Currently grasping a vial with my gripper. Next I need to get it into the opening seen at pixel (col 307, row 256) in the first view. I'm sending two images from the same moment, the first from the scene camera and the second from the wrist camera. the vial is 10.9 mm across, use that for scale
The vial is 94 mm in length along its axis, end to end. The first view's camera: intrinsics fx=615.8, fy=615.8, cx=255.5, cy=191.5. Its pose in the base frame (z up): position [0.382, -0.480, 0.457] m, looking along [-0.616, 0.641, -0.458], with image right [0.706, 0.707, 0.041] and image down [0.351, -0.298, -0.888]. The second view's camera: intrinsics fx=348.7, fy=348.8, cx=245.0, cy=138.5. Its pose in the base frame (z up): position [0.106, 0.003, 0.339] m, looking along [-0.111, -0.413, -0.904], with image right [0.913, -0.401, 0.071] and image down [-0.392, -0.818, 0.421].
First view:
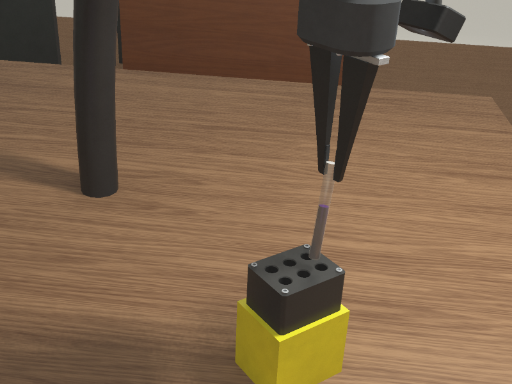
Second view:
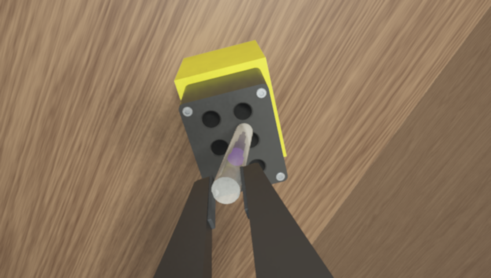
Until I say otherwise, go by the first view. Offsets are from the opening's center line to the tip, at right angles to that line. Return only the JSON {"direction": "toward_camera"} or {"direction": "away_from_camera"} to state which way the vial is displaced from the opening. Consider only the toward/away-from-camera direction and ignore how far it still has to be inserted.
{"direction": "toward_camera"}

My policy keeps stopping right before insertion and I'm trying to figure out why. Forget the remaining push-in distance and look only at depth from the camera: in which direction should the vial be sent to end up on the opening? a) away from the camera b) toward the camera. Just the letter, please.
a

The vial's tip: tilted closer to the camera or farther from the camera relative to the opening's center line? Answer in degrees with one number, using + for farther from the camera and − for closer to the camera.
-12

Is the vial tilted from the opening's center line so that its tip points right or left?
left

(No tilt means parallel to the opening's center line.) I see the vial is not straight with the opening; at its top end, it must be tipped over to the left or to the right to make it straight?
It must be tipped to the left.
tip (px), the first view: (314,258)
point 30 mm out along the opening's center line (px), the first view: (309,230)
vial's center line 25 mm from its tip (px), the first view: (318,233)
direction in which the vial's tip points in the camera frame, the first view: [-0.15, 0.95, 0.27]
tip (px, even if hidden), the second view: (244,131)
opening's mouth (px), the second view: (211,120)
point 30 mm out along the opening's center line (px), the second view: (210,139)
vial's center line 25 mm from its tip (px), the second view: (240,141)
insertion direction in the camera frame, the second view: [-0.07, -0.42, 0.90]
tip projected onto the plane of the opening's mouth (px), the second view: (243,124)
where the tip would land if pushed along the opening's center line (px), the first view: (312,268)

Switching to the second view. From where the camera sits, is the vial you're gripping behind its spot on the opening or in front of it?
Behind

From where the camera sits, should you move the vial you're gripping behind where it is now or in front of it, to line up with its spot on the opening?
In front

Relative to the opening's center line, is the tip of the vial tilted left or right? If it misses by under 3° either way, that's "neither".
right
